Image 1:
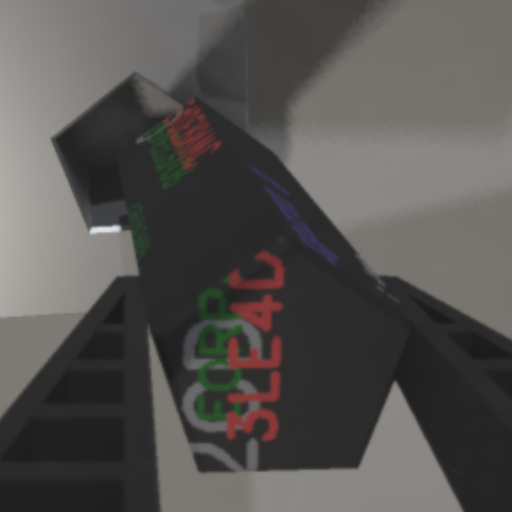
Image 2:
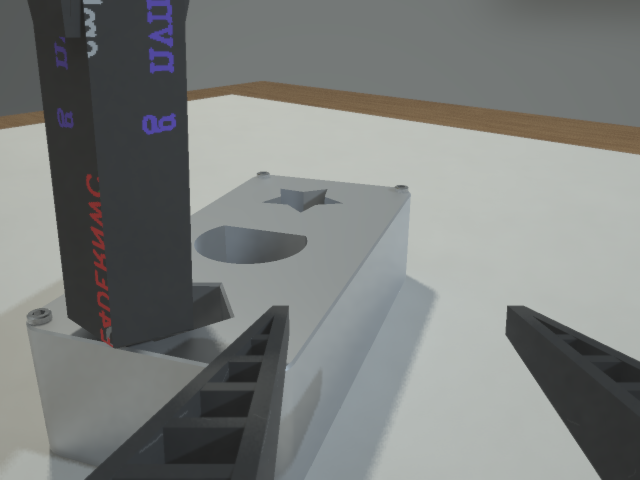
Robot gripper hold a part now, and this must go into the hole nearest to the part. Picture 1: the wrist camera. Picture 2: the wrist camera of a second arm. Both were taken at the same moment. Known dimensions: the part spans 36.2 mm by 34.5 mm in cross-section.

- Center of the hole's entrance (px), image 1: (138, 160)
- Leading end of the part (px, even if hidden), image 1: (194, 176)
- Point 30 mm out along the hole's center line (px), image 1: (148, 203)
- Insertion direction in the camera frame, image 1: [-0.05, -0.29, 0.95]
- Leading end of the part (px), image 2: (137, 316)
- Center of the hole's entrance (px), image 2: (172, 306)
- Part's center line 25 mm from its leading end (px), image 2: (132, 237)
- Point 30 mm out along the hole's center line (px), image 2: (164, 214)
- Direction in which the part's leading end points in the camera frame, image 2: [-0.05, 0.92, 0.39]
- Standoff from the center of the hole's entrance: 2.2 mm
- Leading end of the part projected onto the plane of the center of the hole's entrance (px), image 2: (138, 322)
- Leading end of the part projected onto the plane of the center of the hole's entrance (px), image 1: (193, 173)
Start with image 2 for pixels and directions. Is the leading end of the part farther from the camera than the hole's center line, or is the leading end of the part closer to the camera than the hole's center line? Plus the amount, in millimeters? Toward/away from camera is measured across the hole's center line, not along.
7.9 mm closer
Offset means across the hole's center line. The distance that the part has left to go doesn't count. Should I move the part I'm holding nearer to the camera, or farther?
I should move it farther.
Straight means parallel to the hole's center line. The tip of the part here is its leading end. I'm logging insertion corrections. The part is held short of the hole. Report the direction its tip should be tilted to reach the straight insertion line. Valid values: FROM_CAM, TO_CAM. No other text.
TO_CAM
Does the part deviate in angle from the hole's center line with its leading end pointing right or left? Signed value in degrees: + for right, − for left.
-2
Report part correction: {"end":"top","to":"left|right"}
{"end":"top","to":"left"}
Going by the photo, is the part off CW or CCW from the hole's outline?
It's off 3° CW.
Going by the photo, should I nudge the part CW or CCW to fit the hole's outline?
Nudge it 3° CCW.
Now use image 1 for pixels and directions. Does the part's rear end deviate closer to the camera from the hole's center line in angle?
Yes
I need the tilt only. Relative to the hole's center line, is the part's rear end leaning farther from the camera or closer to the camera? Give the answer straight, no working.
Closer
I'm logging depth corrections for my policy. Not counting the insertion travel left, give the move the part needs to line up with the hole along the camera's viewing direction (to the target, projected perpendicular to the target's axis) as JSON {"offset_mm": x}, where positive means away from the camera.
{"offset_mm": -7.0}
